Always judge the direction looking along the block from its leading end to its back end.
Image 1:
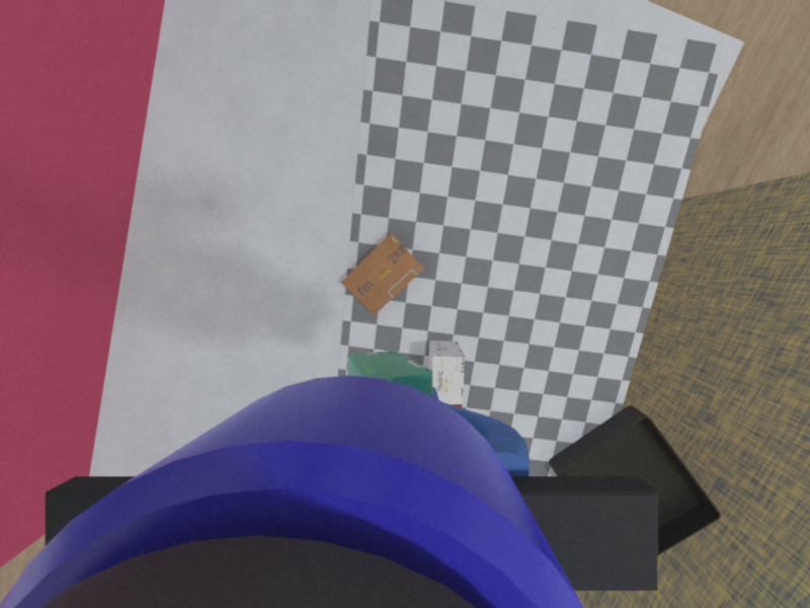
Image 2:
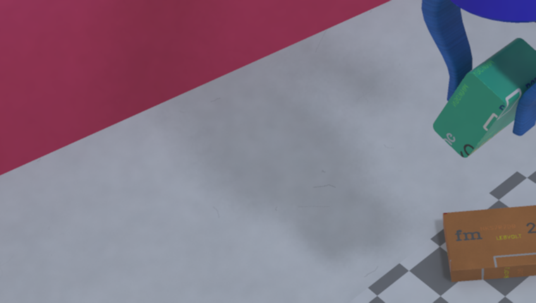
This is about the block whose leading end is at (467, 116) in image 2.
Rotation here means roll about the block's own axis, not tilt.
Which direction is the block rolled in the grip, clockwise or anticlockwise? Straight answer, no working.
clockwise
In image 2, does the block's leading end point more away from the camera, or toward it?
toward
